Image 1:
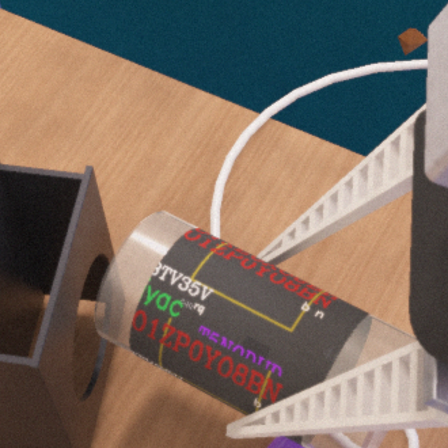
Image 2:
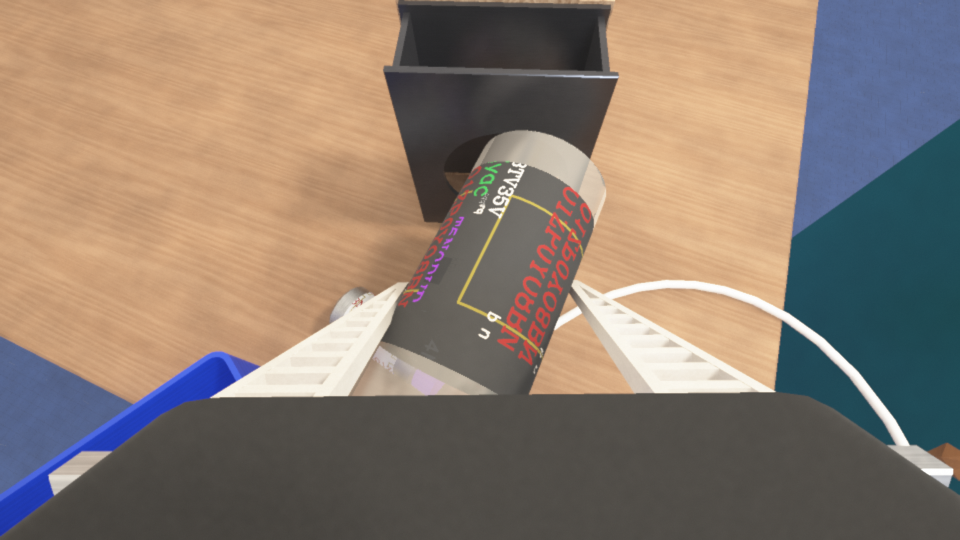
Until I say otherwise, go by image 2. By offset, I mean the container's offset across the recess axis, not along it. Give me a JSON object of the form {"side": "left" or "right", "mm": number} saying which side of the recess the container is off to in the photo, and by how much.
{"side": "right", "mm": 19.3}
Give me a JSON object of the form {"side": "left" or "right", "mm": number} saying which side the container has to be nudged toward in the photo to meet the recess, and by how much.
{"side": "left", "mm": 19.3}
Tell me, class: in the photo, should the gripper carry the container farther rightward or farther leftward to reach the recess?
It should carry it farther leftward.
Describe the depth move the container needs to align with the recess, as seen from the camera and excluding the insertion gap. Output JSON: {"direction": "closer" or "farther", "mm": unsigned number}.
{"direction": "farther", "mm": 22.2}
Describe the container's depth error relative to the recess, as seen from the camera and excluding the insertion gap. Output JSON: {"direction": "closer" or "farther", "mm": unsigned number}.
{"direction": "closer", "mm": 22.2}
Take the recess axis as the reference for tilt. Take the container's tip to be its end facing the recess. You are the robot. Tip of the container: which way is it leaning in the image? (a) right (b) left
a
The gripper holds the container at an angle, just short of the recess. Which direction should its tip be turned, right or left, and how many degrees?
Left, 21.1 degrees
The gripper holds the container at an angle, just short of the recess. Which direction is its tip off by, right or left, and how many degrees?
Right, 21.1 degrees
